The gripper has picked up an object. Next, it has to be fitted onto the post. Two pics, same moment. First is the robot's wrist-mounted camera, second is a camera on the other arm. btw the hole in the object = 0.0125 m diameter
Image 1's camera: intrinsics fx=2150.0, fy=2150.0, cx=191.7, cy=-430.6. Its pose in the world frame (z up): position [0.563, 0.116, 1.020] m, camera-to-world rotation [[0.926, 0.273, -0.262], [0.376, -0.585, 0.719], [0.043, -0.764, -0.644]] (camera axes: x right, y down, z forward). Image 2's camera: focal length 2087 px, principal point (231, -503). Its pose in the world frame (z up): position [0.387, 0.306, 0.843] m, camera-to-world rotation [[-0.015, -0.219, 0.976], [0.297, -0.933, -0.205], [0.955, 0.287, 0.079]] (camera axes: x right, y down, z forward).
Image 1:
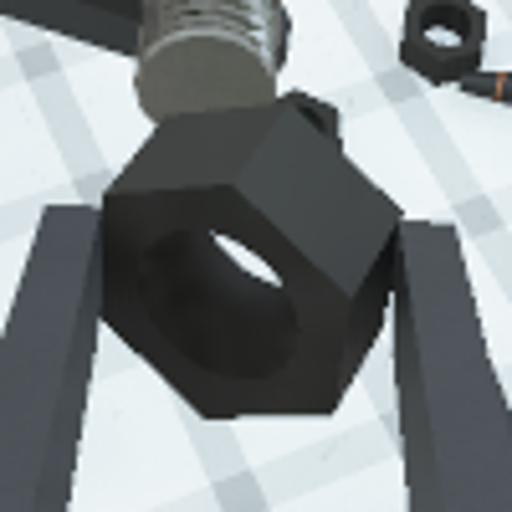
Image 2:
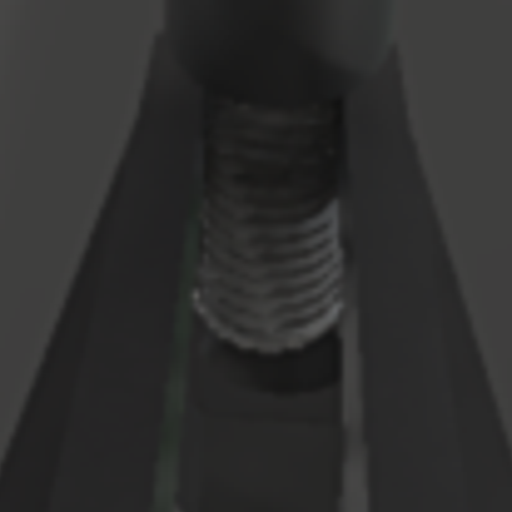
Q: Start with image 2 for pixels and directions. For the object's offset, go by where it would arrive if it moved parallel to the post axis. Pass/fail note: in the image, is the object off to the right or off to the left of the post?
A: Off to the right
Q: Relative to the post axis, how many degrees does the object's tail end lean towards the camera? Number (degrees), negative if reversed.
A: 23
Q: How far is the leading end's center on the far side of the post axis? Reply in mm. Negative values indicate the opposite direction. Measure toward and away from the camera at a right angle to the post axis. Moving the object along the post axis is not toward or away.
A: 6
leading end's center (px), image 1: (275, 217)
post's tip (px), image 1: (205, 90)
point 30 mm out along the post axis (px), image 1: (186, 366)
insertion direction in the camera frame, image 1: [0.05, -0.41, 0.91]
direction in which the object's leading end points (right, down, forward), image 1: [0.44, -0.36, 0.82]
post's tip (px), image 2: (268, 288)
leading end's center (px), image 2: (276, 352)
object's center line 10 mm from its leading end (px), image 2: (269, 465)
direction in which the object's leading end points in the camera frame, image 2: [0.06, -0.99, -0.13]
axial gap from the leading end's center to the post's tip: 15 mm
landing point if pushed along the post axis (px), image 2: (281, 227)
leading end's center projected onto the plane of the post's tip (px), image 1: (278, 89)
